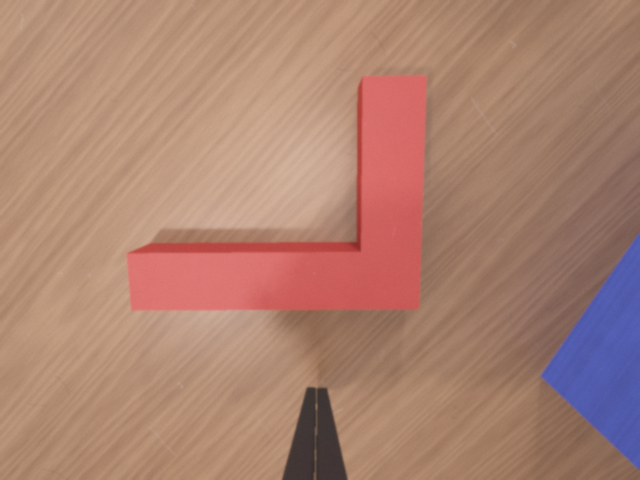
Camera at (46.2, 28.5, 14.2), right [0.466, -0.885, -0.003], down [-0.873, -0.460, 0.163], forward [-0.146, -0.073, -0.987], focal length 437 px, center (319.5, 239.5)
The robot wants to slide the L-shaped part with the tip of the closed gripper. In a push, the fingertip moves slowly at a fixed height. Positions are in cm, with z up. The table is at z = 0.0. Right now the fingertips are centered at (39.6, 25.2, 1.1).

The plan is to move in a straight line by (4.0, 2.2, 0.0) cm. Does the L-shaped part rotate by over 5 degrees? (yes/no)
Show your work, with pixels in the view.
The push goes from (316, 398) to (312, 260).
In the view, it goes mostly up.
The center of mass is at (316, 236).
The push's line passes through the center of mass.
Pushing up, through the center of mass, slides it with almost no turn.
Answer: no
